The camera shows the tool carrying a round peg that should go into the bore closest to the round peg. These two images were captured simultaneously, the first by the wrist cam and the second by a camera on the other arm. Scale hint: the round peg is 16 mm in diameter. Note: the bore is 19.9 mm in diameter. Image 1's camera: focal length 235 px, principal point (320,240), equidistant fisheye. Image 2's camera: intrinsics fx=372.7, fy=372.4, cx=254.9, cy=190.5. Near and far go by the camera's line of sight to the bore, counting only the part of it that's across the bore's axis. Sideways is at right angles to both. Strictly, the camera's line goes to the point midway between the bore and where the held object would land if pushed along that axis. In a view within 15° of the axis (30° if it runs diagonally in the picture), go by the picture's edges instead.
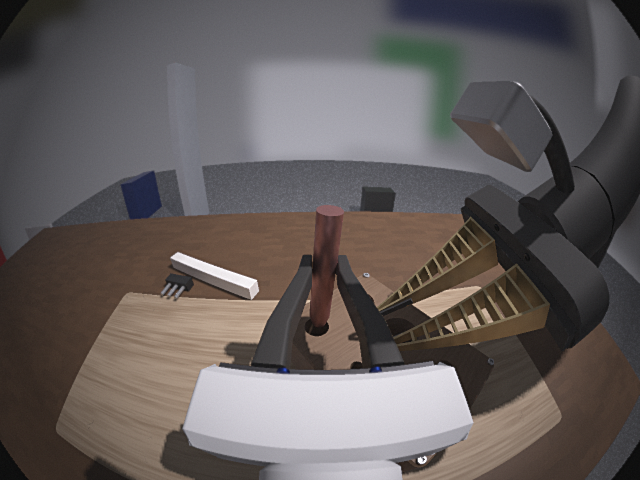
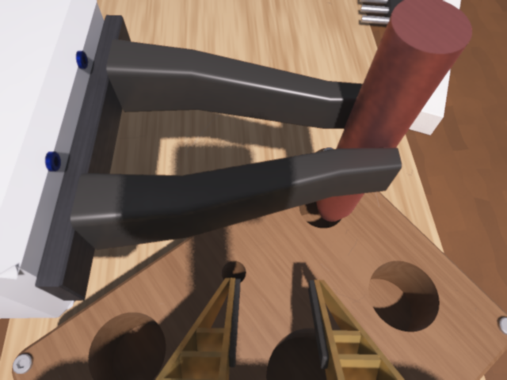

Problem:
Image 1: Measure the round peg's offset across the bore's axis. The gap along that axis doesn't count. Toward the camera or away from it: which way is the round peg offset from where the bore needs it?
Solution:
Away

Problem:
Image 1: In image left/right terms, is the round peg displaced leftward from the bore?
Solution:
No

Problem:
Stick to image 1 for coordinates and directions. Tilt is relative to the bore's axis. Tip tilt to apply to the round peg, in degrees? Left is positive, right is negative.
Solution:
-3°

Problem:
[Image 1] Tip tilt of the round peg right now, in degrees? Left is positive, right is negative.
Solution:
+3°

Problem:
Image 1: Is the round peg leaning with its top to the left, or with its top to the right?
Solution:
Top to the right
